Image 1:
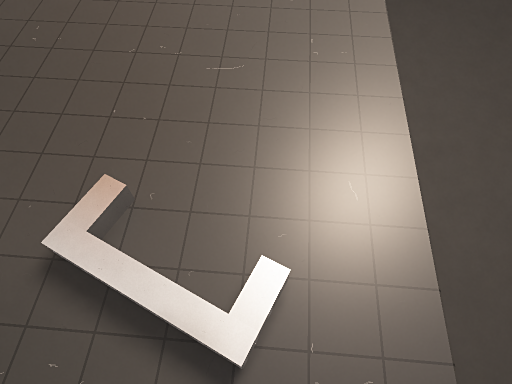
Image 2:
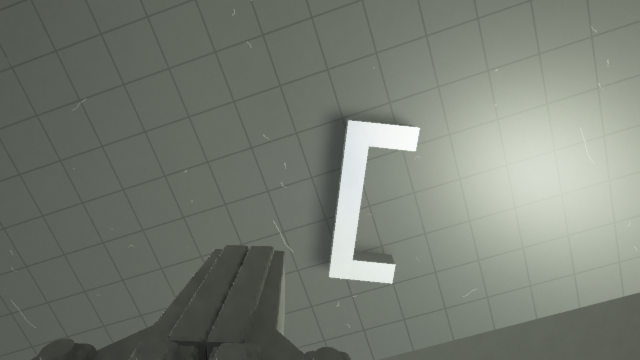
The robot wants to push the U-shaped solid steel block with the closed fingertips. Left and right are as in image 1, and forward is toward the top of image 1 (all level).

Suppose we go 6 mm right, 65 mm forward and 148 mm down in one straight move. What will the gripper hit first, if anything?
Nothing
